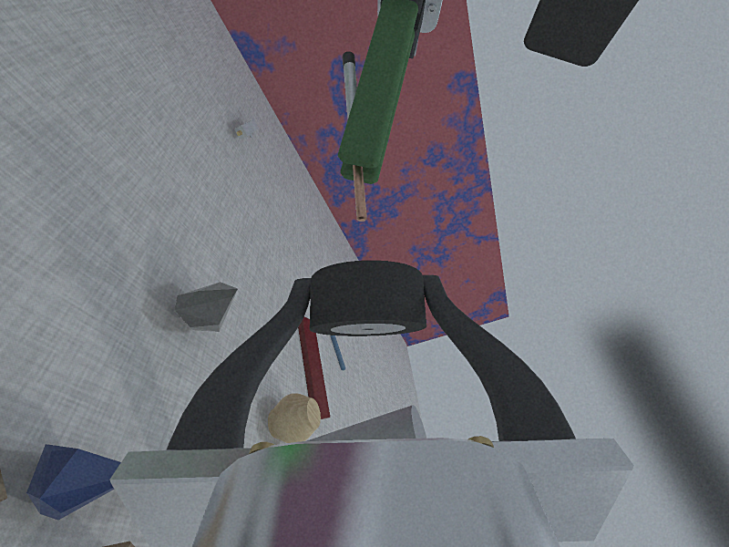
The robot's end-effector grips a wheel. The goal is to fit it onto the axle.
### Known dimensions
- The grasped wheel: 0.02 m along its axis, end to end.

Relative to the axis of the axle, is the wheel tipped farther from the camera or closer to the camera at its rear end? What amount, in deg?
2° closer

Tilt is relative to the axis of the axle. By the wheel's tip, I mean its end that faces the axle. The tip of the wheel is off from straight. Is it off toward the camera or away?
away

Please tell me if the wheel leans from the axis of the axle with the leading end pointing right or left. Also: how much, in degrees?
3° right

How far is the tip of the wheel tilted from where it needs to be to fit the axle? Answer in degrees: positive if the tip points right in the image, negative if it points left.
+3°

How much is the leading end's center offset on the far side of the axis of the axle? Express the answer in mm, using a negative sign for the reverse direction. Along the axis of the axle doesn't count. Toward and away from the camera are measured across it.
+2

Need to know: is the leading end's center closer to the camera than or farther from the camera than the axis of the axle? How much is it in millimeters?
2 mm farther
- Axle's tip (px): (362, 220)
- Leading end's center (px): (366, 277)
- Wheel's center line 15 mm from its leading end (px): (367, 315)
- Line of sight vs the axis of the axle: 66°
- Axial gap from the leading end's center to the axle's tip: 24 mm
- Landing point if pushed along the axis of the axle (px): (362, 222)
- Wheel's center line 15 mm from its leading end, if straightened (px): (369, 315)
